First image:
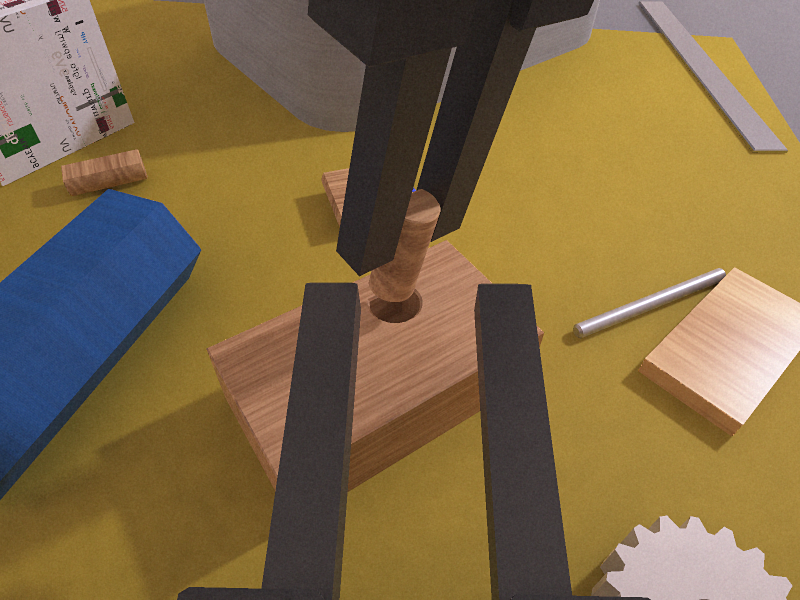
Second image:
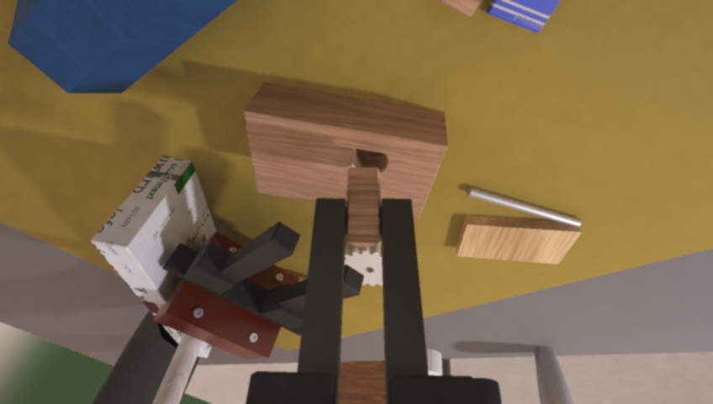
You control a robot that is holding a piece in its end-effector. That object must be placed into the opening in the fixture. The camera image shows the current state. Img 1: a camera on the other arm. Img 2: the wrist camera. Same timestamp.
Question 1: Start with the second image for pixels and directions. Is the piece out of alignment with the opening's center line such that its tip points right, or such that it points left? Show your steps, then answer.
Tip at (363, 172)
30 mm back along its center line: (363, 238)
If it were straight, that would be at (353, 230)
The difference has a component of 10.9 px right
At about 2.9 px/mm, that's 10.9 / 2.9 = 3.8 mm
Its tail end leans asin(3.8 / 30) = 7° that way, so its tip points left
=> Left
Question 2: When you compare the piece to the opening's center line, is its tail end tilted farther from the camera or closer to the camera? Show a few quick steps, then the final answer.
Tip at (363, 172)
30 mm back along its center line: (363, 238)
If it were straight, that would be at (353, 230)
The difference has a component of 7.1 px farther from the camera
At about 1.78 px/mm, that's 7.1 / 1.78 = 4.0 mm
Its tail end leans asin(4.0 / 30) = 8° that way, so its tip points closer to the camera
=> Farther
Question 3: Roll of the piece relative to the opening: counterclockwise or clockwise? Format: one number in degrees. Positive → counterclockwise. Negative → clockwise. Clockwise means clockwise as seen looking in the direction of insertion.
7
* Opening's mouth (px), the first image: (394, 302)
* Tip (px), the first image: (391, 284)
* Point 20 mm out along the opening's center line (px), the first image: (395, 251)
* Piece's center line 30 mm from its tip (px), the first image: (414, 203)
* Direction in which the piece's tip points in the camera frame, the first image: [-0.20, 0.62, 0.76]
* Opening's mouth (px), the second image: (369, 160)
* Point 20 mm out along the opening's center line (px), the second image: (363, 194)
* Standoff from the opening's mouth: 8.0 mm
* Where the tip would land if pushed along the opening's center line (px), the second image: (366, 160)
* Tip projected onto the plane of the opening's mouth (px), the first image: (391, 303)
